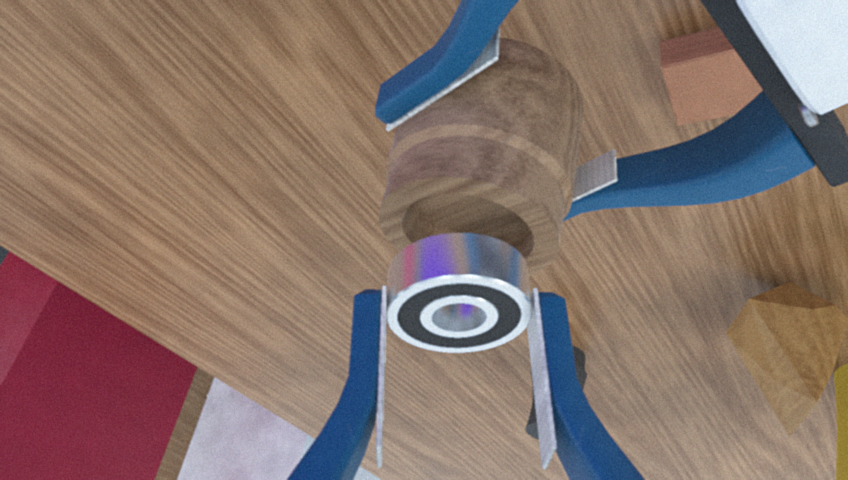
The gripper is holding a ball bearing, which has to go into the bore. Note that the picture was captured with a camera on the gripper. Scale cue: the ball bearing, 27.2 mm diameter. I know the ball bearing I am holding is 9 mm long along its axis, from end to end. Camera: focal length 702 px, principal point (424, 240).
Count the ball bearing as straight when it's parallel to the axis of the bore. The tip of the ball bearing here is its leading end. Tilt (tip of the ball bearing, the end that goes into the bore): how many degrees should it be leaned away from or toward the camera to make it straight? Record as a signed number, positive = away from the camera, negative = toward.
-6°
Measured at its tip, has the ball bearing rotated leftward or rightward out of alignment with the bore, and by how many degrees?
Leftward, 12°
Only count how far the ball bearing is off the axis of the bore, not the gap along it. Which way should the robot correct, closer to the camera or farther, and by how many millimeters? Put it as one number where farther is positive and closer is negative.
+4.8 mm
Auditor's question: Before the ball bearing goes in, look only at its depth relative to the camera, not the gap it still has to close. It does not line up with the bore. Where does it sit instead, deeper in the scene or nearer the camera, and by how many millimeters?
Nearer the camera, 4.8 mm
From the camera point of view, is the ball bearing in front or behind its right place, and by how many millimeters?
In front, 4.8 mm
